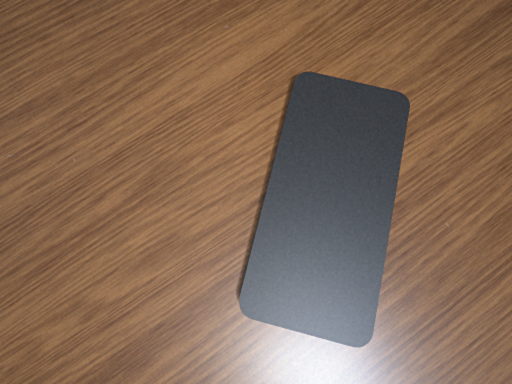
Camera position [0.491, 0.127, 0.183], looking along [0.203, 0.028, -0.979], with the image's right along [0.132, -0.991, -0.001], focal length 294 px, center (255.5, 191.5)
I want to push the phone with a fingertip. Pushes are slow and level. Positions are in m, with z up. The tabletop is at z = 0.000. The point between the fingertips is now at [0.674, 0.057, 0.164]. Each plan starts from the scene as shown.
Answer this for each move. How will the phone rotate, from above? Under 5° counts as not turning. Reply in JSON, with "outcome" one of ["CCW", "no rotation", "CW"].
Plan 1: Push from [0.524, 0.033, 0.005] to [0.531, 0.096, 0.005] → {"outcome": "no rotation"}
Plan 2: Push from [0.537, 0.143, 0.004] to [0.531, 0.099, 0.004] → {"outcome": "no rotation"}
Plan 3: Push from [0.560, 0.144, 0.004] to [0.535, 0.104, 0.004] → {"outcome": "no rotation"}
